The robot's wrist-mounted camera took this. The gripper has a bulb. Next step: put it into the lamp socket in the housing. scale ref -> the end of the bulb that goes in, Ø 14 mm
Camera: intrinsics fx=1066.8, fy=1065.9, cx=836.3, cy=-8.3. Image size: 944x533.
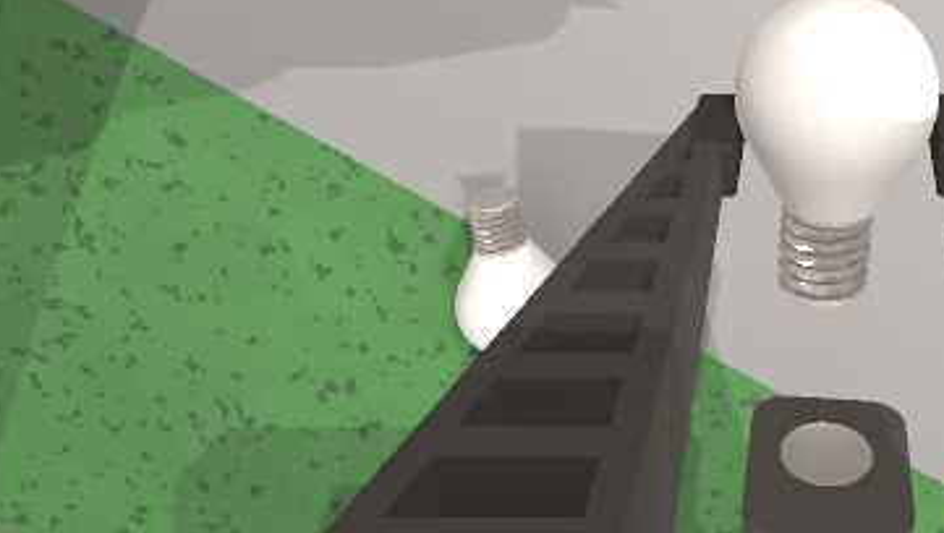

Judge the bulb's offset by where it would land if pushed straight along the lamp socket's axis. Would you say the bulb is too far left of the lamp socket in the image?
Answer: Yes
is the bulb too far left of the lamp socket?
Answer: yes
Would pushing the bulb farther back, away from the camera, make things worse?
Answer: No
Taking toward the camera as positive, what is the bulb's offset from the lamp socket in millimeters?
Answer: 1.3 mm
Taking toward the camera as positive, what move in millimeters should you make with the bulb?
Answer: -1.3 mm
